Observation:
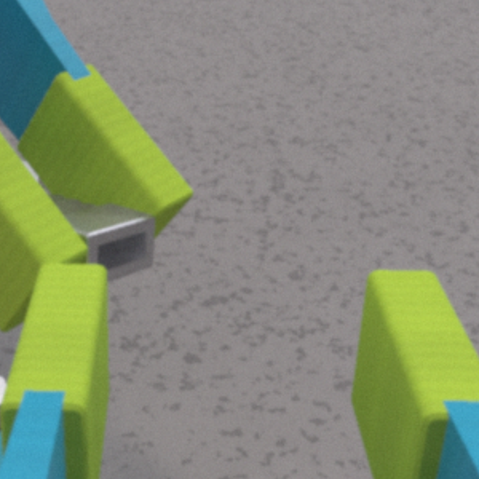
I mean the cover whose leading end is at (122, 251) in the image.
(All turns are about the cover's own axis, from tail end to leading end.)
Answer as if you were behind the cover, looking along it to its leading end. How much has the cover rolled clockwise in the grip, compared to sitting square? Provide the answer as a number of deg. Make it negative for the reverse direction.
-10
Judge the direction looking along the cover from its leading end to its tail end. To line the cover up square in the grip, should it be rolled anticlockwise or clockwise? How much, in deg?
anticlockwise, 10 deg
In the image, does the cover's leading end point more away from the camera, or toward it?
toward
